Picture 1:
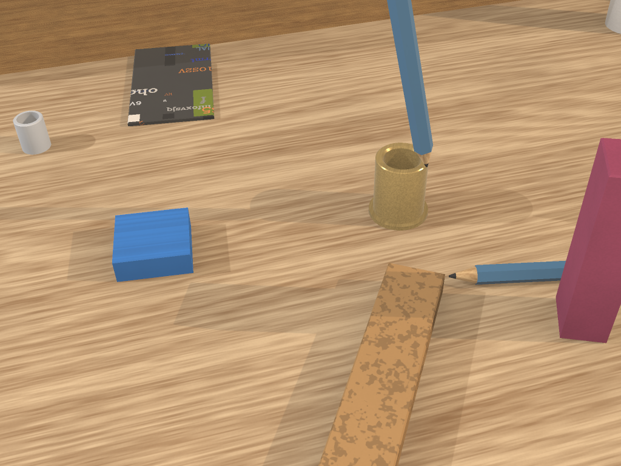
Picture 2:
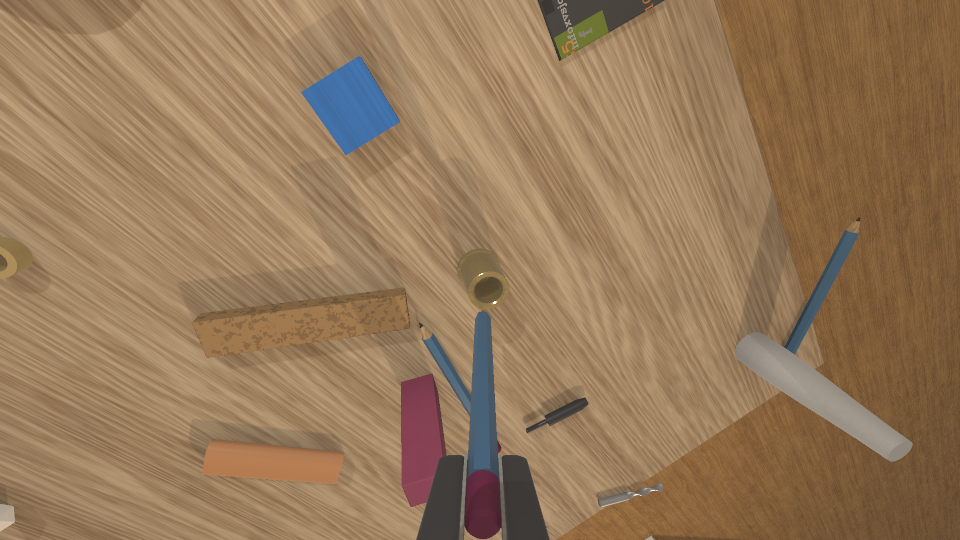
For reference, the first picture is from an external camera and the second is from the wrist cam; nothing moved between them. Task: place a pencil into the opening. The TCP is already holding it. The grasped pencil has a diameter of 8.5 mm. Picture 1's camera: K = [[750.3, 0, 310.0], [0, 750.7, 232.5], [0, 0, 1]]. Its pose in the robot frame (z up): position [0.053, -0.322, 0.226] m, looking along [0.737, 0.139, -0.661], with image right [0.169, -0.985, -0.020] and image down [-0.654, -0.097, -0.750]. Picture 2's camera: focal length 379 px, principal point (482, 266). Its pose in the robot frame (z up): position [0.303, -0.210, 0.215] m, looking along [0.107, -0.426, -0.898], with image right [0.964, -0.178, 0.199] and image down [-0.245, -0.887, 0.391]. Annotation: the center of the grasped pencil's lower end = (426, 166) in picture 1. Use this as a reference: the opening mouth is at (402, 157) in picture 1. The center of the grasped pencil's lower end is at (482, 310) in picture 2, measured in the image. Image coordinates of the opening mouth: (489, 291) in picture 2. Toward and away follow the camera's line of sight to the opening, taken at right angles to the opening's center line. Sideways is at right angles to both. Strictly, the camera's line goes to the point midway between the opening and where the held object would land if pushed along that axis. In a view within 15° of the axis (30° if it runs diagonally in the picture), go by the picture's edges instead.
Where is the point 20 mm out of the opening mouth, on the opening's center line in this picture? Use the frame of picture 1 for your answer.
(405, 118)
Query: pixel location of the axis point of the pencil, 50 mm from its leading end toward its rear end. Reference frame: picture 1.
(411, 75)
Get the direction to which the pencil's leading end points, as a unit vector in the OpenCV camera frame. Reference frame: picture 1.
[0.23, 0.64, 0.74]
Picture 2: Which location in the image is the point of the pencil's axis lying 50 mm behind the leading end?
(482, 352)
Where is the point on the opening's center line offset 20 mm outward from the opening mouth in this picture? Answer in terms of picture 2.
(497, 308)
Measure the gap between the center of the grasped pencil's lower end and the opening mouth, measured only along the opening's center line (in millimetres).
0.3 mm
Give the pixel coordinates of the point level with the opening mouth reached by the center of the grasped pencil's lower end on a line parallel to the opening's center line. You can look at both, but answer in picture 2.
(482, 310)
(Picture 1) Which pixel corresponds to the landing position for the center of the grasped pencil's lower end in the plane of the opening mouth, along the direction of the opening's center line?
(426, 167)
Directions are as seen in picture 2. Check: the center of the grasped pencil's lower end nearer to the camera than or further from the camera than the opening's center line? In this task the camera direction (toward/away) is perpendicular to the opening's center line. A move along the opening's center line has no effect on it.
Further
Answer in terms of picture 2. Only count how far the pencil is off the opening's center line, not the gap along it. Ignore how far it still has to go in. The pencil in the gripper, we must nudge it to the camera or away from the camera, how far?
To the camera, 9.9 mm.
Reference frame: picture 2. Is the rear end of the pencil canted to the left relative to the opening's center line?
Yes
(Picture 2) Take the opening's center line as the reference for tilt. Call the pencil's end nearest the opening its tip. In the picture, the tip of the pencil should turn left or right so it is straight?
left
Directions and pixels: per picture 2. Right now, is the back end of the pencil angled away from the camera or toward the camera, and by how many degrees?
Toward the camera, 12 degrees
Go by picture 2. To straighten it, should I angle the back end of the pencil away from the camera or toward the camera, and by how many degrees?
Away from the camera, 12 degrees
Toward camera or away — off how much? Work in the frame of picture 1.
5.9 mm toward the camera.
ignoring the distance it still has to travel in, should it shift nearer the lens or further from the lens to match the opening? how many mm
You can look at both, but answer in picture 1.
further from the lens, 5.9 mm
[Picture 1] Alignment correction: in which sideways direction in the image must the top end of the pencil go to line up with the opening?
Right
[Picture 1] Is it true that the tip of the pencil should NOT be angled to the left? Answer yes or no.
no
